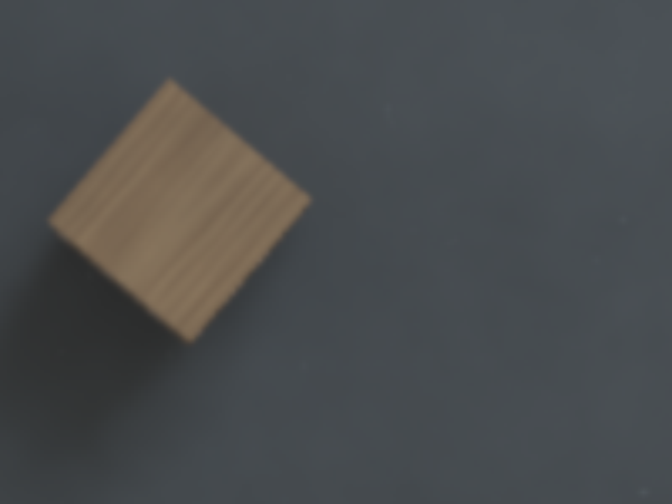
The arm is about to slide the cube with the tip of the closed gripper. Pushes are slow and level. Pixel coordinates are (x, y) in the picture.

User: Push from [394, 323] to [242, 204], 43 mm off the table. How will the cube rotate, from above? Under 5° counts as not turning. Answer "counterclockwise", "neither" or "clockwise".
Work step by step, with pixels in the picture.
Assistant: In the picture, it goes mostly left.
The center of mass is at [179, 216].
The push's line passes above the center of mass.
Pushing left, above the center of mass, turns it counterclockwise.
Answer: counterclockwise
